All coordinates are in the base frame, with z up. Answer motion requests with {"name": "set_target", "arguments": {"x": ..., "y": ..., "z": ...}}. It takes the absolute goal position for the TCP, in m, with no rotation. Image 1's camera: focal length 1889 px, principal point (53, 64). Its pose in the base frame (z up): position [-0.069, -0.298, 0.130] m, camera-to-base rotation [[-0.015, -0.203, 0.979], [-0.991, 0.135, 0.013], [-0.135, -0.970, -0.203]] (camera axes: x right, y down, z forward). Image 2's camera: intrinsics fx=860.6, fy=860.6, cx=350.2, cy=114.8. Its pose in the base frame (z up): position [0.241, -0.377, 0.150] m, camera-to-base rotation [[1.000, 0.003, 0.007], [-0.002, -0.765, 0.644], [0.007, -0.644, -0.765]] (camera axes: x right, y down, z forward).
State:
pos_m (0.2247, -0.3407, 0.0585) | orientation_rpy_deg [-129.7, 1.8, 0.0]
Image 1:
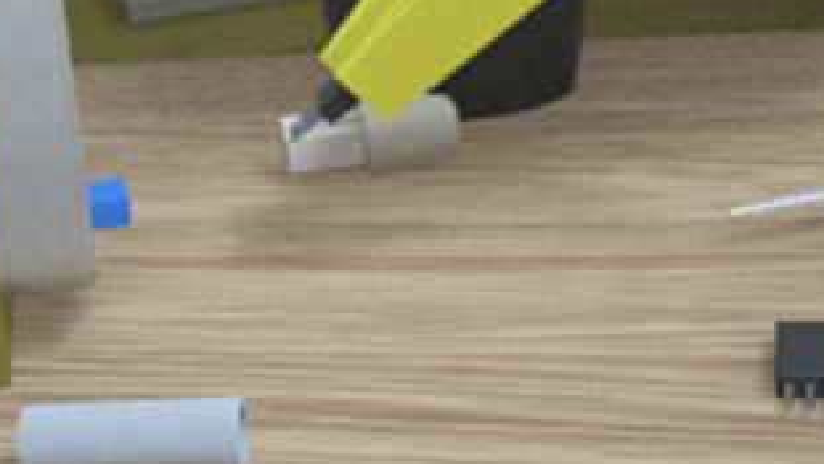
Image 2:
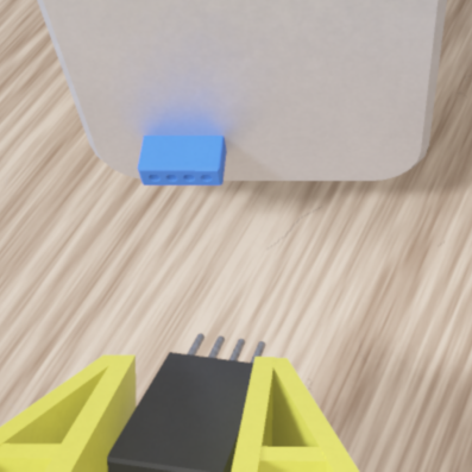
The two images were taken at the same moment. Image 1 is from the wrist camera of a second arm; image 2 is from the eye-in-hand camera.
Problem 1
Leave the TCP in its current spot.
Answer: {"name": "set_target", "arguments": {"x": 0.2247, "y": -0.3407, "z": 0.0585}}
